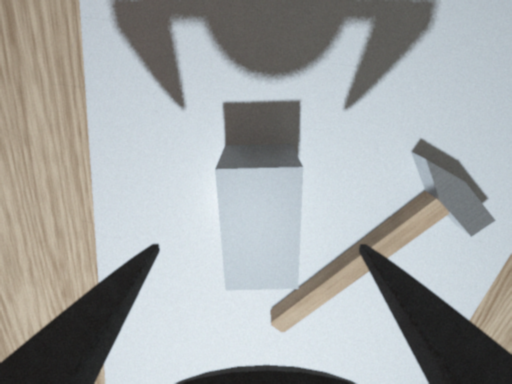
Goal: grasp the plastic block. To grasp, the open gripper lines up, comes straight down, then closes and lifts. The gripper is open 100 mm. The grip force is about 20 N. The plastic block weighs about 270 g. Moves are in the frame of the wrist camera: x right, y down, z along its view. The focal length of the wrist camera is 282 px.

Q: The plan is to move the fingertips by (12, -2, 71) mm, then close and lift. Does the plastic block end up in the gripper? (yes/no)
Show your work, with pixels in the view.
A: Open fingertips: (207, 226) and (340, 226)
Their height above the table: 37 mm
Way in: clear.
The fingers overlap it by 23 mm from their tips.
Width at the pads: 53 mm
Once gripped, the pads press on it head-on.
Weight: about 270 g
Center of mass: (259, 214), 7 mm horizontally from the middle of where it's gripped
The pads can hold that.
Answer: yes

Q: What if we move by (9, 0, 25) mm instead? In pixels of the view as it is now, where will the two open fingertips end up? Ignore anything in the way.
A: (190, 238) and (360, 239)

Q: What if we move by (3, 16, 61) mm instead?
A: (192, 253) and (332, 253)
